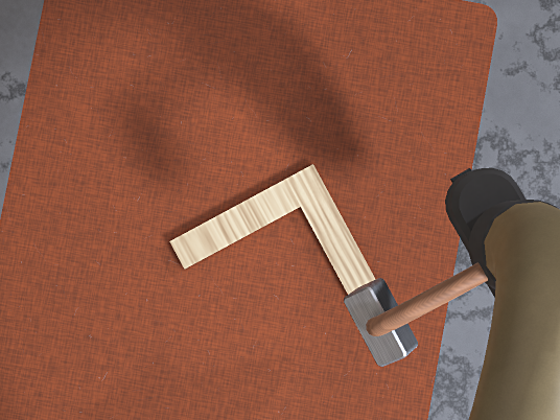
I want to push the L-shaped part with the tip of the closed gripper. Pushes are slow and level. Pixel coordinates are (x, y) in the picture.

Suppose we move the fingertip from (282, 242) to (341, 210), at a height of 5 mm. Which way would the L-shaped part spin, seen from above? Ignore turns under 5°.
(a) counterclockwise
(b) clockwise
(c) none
c
